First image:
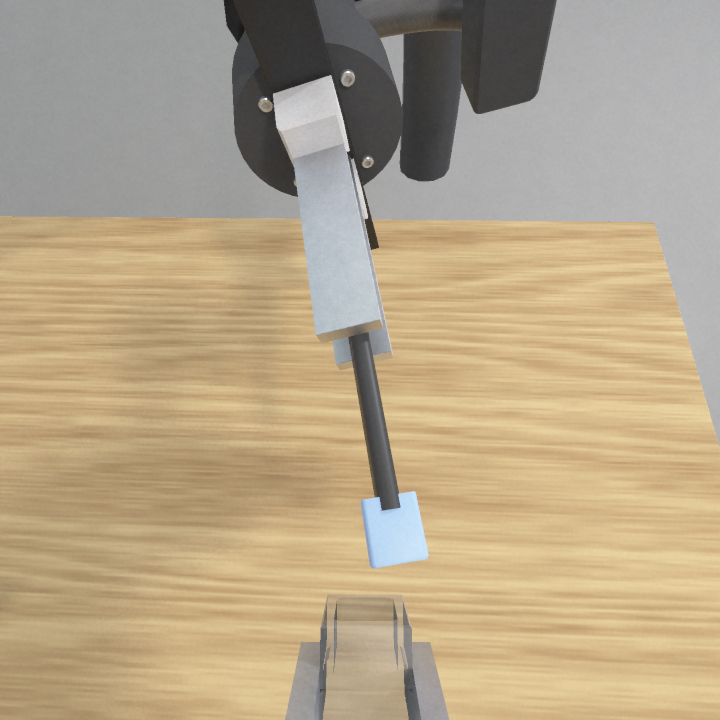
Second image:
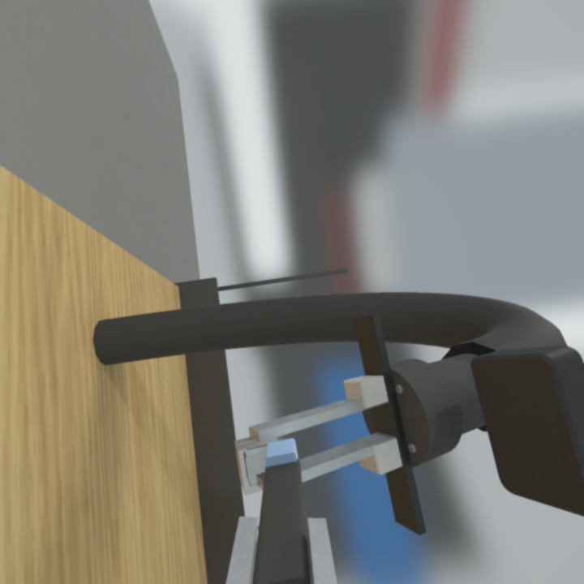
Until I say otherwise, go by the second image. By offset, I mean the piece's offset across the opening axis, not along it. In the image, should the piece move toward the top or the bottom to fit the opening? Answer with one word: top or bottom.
bottom

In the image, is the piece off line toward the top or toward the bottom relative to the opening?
Toward the top

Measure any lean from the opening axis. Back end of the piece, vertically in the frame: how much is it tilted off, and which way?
11°, down

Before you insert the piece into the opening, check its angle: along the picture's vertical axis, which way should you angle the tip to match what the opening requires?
Down

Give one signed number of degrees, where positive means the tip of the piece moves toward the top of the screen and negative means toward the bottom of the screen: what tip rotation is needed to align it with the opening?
-11

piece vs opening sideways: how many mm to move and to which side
7.2 mm, left

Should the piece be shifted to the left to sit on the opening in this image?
Yes

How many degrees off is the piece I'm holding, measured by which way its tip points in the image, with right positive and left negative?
13°

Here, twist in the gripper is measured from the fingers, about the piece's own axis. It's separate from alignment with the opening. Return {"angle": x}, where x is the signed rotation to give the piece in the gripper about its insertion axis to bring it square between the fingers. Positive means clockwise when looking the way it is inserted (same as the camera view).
{"angle": 12}
